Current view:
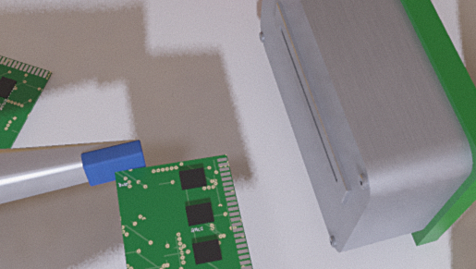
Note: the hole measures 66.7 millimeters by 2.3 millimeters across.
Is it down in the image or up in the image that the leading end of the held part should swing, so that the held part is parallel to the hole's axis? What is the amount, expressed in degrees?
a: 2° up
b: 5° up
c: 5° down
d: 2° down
b
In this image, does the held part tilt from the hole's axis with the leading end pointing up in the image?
No
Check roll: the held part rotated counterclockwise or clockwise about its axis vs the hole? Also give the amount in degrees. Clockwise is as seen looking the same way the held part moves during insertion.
Counterclockwise, 4°
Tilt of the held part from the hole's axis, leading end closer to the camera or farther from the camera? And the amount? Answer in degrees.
Farther, 3°
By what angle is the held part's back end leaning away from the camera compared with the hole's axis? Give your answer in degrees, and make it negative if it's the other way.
-3
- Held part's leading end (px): (245,237)
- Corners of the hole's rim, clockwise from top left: (280,25), (336,178), (335,181), (280,28)
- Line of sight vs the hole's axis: 76°
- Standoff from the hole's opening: 34.0 mm
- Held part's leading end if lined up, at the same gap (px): (217,120)
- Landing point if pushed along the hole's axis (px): (335,213)
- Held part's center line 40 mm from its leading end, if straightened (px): (134,267)
